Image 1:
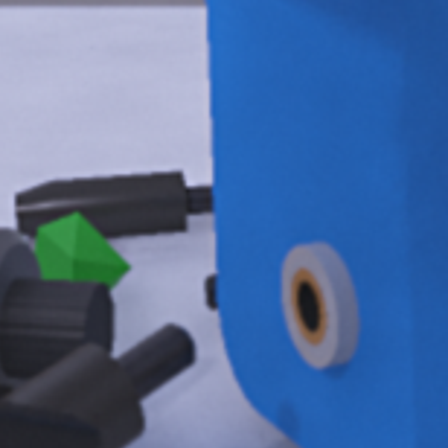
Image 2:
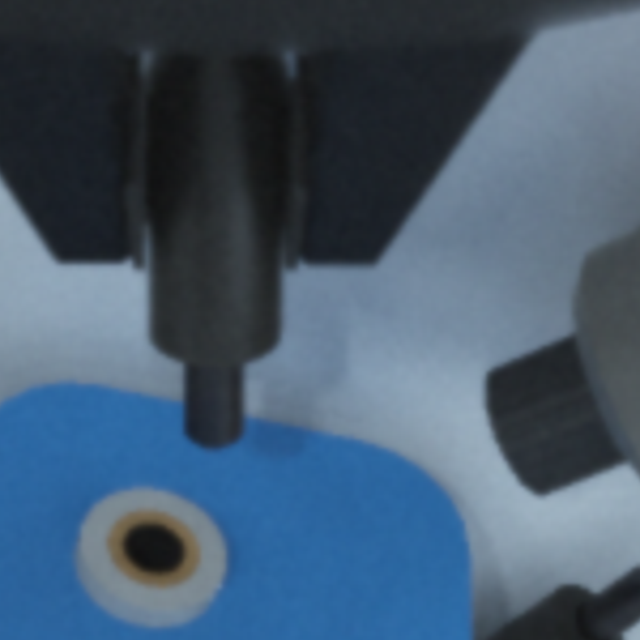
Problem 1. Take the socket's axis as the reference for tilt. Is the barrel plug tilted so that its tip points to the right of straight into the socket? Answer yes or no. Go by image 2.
yes
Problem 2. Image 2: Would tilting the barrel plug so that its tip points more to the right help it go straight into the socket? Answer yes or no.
no
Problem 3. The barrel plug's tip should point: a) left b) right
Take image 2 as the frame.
a
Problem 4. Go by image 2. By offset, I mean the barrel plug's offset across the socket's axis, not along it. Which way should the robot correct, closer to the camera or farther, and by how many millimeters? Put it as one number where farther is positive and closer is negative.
-2.2 mm
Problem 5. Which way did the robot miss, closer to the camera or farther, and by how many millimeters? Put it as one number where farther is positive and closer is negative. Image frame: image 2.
+2.2 mm
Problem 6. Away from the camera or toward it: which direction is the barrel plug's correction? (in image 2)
Toward the camera.
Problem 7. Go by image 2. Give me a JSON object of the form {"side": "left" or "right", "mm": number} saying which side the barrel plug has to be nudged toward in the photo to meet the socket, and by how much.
{"side": "left", "mm": 1.5}
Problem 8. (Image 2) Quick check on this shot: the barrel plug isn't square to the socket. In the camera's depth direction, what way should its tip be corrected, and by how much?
Away from the camera, 13°
